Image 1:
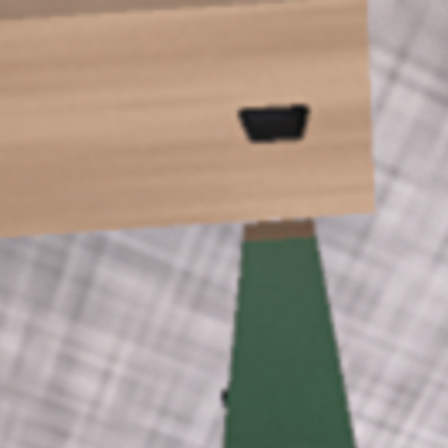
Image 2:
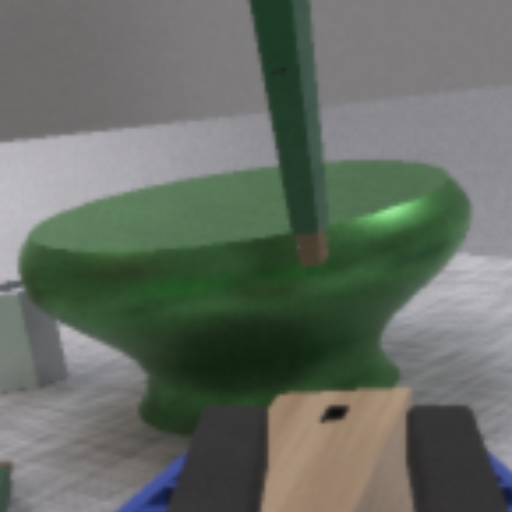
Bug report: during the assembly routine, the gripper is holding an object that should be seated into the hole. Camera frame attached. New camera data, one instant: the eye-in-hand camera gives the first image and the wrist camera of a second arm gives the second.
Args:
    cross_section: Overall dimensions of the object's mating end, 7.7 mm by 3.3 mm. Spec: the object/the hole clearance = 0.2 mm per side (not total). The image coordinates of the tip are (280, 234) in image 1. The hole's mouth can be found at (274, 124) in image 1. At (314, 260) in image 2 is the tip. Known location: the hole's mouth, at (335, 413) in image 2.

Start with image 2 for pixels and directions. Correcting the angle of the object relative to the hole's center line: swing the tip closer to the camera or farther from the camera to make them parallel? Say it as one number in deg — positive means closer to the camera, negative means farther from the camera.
0
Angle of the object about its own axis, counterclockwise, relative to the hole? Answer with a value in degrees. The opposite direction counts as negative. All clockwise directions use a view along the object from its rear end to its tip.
0
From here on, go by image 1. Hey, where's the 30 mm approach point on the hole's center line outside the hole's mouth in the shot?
(281, 251)
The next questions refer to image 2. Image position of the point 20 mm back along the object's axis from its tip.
(298, 135)
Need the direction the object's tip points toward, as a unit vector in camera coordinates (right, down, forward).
[0.12, 0.92, 0.36]
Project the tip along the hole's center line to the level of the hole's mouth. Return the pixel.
(335, 413)
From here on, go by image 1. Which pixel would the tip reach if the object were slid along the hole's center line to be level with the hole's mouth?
(274, 124)
